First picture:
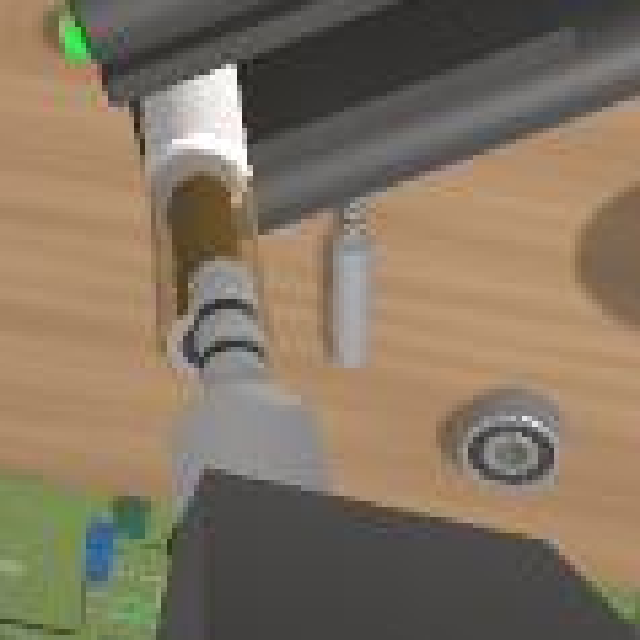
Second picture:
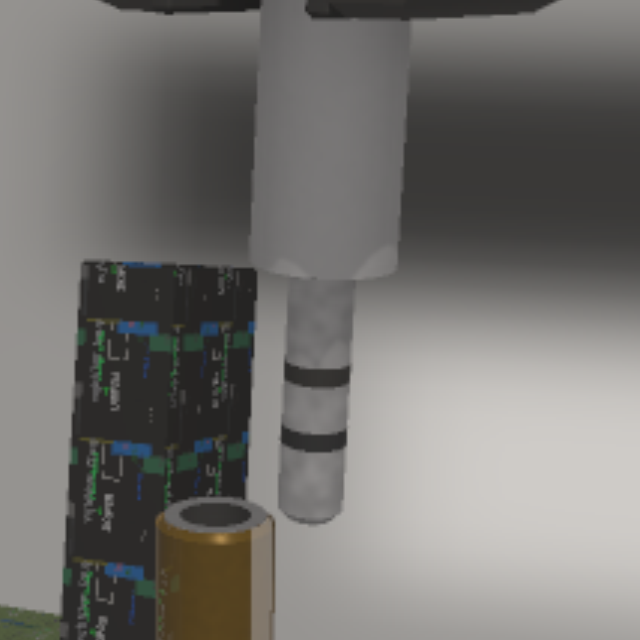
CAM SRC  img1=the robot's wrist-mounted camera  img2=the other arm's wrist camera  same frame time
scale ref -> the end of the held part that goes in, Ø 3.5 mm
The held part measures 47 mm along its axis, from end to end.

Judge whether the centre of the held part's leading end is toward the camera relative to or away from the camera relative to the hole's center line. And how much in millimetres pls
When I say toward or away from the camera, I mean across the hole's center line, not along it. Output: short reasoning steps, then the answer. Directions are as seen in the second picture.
The second picture: leading end at [309, 516], hole at [215, 514]
The first picture: leading end at [219, 279], hole at [215, 344]
Let g be the gap along the axis, d the offset away from the second picture's camera, and s the offset to the right in the second picture
s ≈ 5.1 mm
In the second picture it looks 0.0 mm out along the axis: 0.94 g + 0.34 d - 0.01 s = 0.0
In the first picture it looks 0.6 mm across the axis (right is positive): -0.98 d - 0.21 s = 0.6
Solving: g = 0.7 mm, d = -1.7 mm
Final answer: toward, 1.7 mm
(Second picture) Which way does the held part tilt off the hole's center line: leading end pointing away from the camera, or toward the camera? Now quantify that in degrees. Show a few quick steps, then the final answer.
If it were straight, the held part would be seen about 70° from end-on
It's seen about 69° from end-on
Its rear end leans 70 - 69 = 1° toward the camera, so its leading end points away from the camera
Final answer: away, 1 degree
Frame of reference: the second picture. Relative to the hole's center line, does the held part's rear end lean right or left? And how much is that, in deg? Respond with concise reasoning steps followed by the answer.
Leading end at [309, 516]
20 mm back along its center line: [328, 149]
If it were straight, that would be at [314, 147]
The difference has a component of 13.7 px right
At about 19.3 px/mm, that's 13.7 / 19.3 = 0.7 mm
Its rear end leans asin(0.7 / 20) = 2° that way, so its leading end points left
Final answer: right, 2 degrees
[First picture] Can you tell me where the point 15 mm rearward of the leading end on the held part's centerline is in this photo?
[245, 453]
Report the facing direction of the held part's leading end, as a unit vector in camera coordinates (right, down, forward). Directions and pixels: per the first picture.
[-0.02, -0.55, 0.83]
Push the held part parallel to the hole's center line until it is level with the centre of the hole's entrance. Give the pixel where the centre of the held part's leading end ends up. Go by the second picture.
[309, 527]
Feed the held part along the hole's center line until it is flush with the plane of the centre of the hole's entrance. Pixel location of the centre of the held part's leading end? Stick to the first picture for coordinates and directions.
[218, 271]
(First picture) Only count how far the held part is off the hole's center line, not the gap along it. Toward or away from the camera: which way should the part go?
Away from the camera
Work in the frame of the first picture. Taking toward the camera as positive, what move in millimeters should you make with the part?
-5.3 mm
